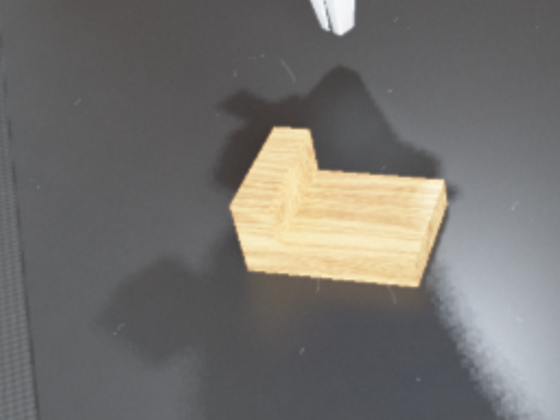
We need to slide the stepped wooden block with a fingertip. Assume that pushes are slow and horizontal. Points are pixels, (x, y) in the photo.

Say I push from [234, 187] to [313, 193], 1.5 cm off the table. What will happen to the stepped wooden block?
It slides, and turns clockwise by about 20° (seen from above).
